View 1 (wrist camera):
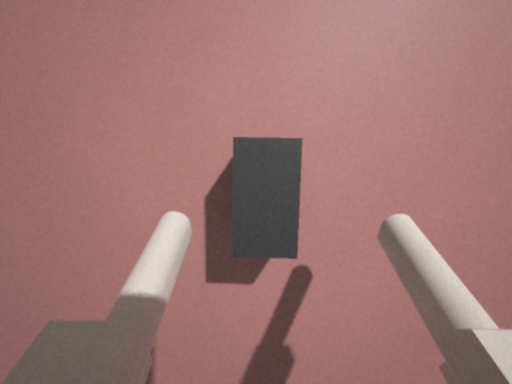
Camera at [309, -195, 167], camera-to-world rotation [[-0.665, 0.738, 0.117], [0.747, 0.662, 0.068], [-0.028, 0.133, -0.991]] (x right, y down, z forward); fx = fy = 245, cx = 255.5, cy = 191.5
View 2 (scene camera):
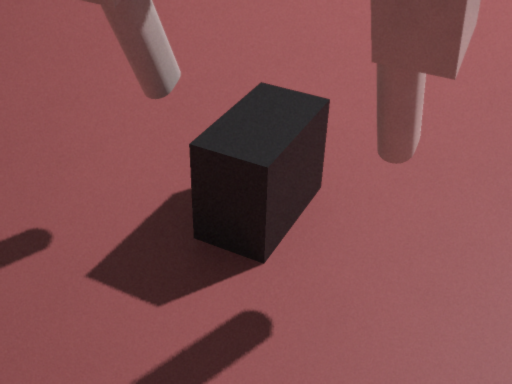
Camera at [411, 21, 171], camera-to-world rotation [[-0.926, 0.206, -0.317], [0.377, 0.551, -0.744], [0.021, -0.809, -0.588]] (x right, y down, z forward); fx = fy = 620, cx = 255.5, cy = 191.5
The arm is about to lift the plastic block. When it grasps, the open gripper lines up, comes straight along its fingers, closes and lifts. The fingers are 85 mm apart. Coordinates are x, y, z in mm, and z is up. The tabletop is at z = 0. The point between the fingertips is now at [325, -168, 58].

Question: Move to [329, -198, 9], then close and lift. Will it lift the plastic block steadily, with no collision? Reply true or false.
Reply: true

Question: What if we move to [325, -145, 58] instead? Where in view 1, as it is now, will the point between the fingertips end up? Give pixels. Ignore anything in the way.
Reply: [320, 258]

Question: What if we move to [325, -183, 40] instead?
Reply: [259, 198]

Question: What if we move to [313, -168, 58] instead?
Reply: [301, 208]

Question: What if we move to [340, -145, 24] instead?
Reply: [290, 253]

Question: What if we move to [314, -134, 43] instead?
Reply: [343, 246]

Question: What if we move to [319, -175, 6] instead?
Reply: [274, 191]

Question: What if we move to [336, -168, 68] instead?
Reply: [269, 251]

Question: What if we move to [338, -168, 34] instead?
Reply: [265, 231]
